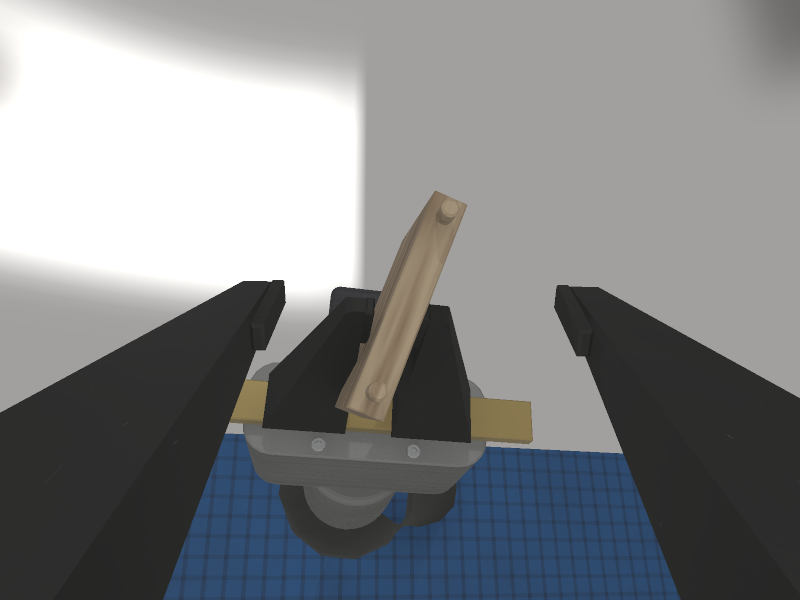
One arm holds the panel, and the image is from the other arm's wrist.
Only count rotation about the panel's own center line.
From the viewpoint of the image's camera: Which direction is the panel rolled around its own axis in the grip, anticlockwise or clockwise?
clockwise
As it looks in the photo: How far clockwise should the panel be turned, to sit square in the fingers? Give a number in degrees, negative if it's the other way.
-17
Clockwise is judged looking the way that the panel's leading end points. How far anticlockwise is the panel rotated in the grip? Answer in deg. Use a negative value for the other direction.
17
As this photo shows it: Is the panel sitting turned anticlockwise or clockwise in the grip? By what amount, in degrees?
17° clockwise
